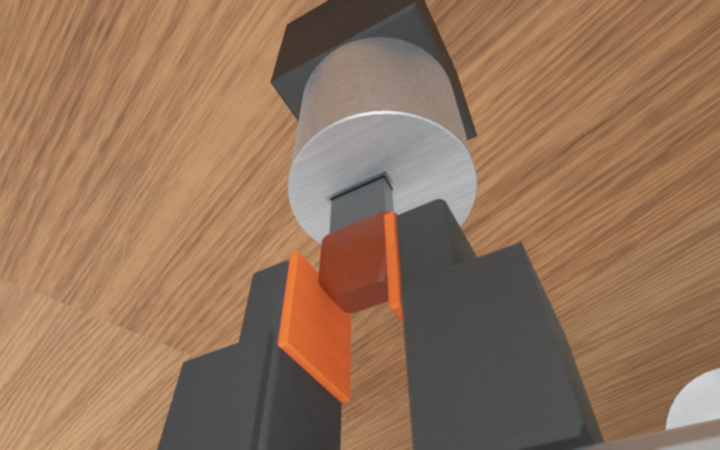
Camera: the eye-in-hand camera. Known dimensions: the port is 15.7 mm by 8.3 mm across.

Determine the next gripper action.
It's lined up and straight, so guide it straight in.
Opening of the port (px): (363, 198)
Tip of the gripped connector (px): (364, 199)
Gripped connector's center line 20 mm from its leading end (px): (364, 255)
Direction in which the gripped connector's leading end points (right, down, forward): [0.01, -0.66, 0.75]
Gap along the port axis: 0 mm
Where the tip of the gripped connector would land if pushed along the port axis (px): (364, 198)
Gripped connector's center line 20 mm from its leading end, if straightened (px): (364, 255)
